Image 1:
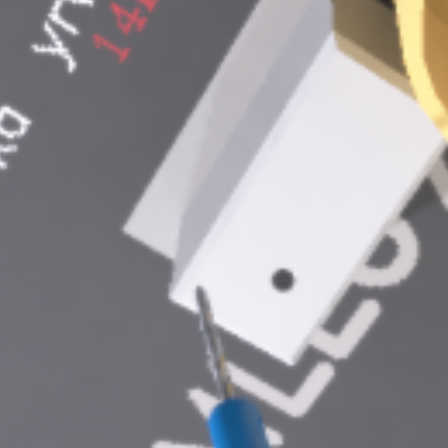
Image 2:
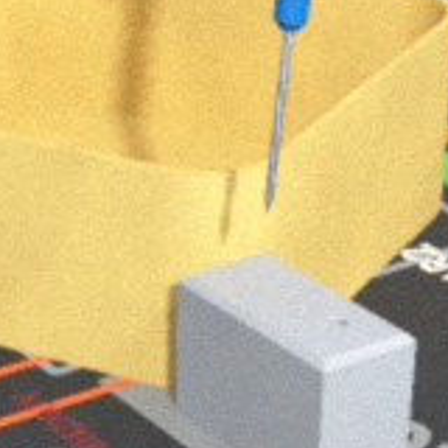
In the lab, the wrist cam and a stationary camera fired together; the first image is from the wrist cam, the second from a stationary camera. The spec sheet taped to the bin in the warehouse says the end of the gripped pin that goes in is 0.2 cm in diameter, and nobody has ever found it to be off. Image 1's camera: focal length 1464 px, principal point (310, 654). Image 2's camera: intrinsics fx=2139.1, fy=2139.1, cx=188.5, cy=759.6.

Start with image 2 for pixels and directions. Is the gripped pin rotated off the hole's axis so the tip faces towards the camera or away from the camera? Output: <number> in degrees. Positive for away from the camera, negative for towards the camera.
-9
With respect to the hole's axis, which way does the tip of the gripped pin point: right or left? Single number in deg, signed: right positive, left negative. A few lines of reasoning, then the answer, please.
Tip at (267, 213)
30 mm back along its center line: (285, 59)
If it were straight, that would be at (272, 65)
The difference has a component of 12.5 px right
At about 5.18 px/mm, that's 12.5 / 5.18 = 2.4 mm
Its rear end leans asin(2.4 / 30) = 5° that way, so its tip points left
So: -5
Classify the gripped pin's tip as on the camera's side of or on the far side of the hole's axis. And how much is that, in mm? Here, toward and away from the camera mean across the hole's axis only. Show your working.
Image 2: tip at (267, 213), hole at (337, 321)
Image 1: tip at (197, 285), hole at (283, 280)
Let g be the gap along the axis, d the offset away from image 2's camera, and s the offset to the right in image 2
s ≈ -15.5 mm
In image 2 it looks 20.7 mm out along the axis: 0.9 g + 0.44 d + 0.01 s = 20.7
In image 1 it looks -12.6 mm across the axis (right is positive): 0.94 d + 0.35 s = -12.6
Solving: g = 26.9 mm, d = -7.6 mm
So: 7.6 mm to the camera's side
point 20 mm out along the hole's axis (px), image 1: (282, 337)
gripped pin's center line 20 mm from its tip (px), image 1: (216, 353)
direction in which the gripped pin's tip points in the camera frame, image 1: [-0.18, -0.65, 0.74]
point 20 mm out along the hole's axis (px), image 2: (342, 233)
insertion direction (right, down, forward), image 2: [-0.01, 0.79, 0.62]
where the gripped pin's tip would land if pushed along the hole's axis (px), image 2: (262, 335)
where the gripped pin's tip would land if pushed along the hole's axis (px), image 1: (207, 210)
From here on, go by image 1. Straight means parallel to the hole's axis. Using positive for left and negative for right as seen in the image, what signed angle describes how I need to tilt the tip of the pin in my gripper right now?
-10°
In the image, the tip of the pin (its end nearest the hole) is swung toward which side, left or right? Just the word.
left
